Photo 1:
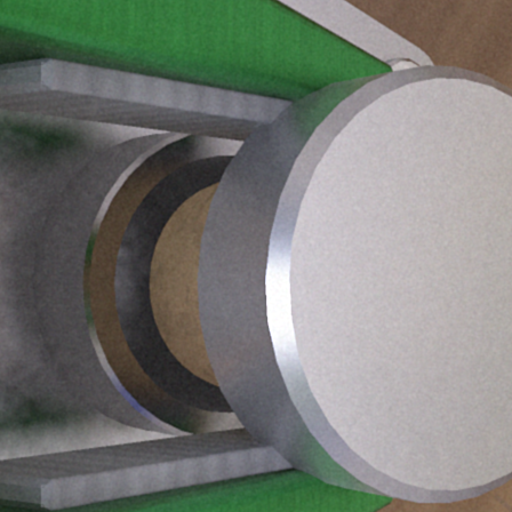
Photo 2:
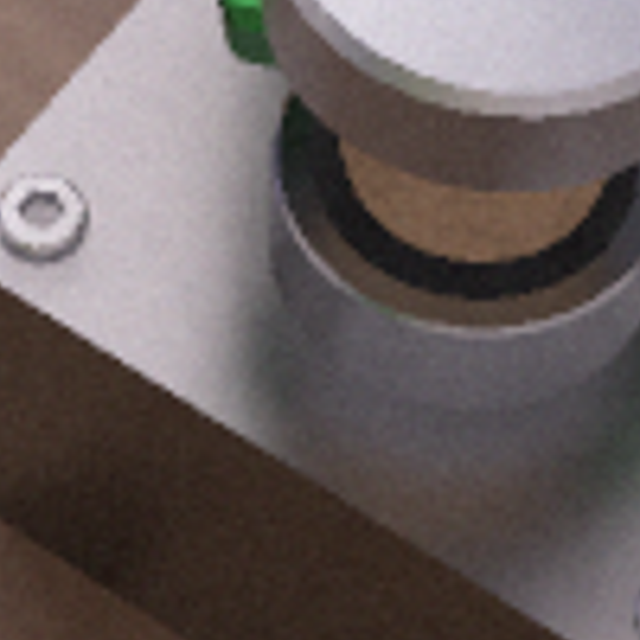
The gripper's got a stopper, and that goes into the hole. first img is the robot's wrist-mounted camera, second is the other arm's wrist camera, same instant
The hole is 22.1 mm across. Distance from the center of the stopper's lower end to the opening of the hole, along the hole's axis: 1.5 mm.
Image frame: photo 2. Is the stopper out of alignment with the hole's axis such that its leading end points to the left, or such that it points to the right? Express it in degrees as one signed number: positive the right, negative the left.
-1
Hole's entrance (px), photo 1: (233, 284)
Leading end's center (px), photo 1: (243, 284)
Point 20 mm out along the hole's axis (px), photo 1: (372, 287)
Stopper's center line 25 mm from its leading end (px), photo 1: (429, 284)
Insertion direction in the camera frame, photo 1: [-0.62, -0.01, 0.78]
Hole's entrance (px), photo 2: (474, 157)
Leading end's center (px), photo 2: (475, 147)
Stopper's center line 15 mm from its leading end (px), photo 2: (493, 22)
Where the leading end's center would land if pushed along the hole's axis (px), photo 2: (473, 159)
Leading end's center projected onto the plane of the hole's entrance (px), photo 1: (234, 284)

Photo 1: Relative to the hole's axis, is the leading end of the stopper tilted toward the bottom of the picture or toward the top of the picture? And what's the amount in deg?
Down, 1°
